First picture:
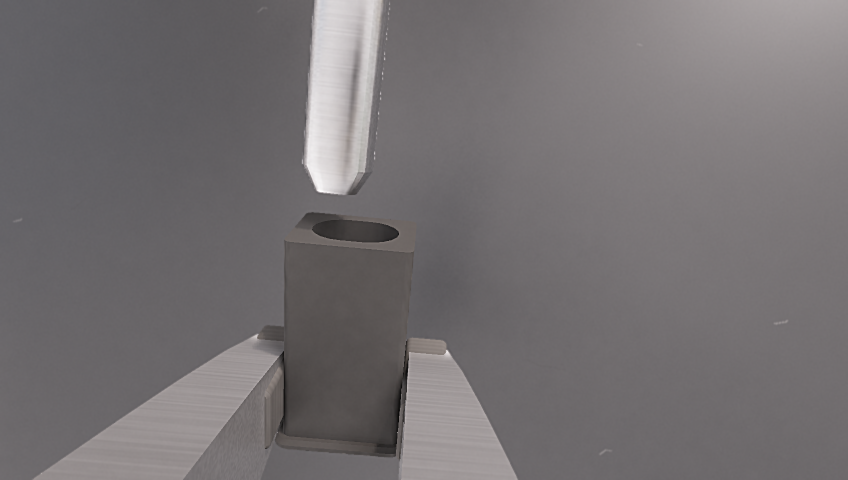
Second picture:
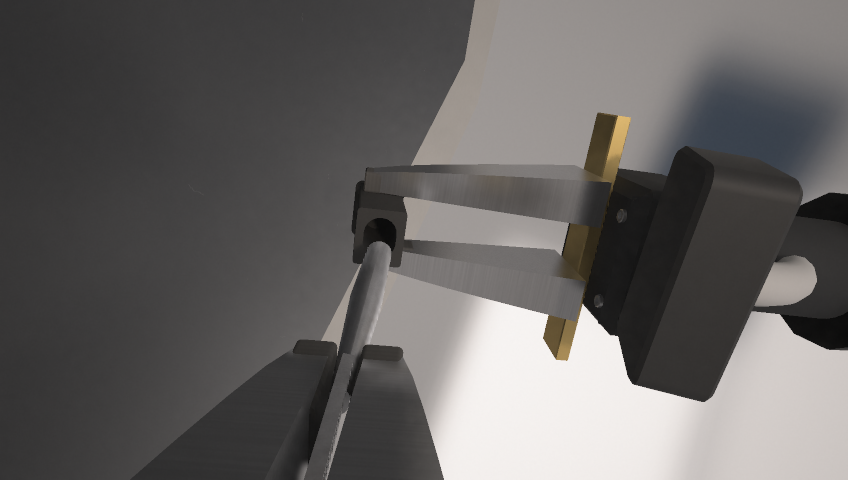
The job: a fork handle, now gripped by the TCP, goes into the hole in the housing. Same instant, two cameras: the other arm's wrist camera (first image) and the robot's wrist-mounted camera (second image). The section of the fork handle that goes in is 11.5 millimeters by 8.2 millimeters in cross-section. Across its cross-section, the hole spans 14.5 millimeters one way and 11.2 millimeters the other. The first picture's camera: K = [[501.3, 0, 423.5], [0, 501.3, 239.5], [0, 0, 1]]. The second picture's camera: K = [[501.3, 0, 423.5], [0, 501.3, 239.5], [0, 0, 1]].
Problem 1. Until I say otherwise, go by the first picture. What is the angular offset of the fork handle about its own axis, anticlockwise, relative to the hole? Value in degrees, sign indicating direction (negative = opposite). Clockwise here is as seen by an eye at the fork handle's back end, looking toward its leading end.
-5

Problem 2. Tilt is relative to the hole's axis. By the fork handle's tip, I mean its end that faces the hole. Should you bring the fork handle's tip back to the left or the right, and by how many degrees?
The right, 3°

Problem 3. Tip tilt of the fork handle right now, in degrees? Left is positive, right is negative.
+3°

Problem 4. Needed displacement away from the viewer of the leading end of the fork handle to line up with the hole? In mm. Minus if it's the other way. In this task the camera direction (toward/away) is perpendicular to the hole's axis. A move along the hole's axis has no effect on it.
-0.5

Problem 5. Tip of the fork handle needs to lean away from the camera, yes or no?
Yes

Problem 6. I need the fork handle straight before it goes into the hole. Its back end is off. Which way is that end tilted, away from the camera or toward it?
Away from the camera.

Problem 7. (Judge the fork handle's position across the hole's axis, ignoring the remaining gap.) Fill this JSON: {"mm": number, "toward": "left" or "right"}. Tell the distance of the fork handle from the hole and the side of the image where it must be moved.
{"mm": 3.6, "toward": "right"}

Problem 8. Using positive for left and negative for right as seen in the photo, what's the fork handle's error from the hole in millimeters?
+3.6 mm

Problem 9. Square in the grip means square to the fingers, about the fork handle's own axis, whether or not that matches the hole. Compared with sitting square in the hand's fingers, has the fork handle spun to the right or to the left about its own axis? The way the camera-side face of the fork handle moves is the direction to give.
Left

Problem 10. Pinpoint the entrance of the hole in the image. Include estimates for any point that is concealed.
(356, 230)

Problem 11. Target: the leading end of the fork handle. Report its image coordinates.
(335, 191)

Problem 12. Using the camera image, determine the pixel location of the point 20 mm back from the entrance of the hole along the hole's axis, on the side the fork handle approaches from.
(362, 108)

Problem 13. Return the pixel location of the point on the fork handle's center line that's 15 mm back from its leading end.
(343, 97)

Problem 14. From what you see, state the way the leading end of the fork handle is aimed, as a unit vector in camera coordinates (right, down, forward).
[-0.12, 0.97, 0.22]

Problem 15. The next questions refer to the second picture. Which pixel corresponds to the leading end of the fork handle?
(378, 254)

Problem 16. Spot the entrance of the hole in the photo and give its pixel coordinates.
(379, 238)

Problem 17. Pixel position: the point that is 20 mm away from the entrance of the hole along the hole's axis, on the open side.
(381, 258)

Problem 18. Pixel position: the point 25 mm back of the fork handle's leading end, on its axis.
(371, 280)

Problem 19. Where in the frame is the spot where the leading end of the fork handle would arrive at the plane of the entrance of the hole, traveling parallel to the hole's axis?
(378, 248)

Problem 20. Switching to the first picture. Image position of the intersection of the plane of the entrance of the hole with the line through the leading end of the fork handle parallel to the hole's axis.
(334, 228)

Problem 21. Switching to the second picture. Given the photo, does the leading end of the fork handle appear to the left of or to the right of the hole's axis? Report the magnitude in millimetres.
0.6 mm left

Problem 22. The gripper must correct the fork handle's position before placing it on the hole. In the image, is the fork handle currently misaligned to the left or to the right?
To the left
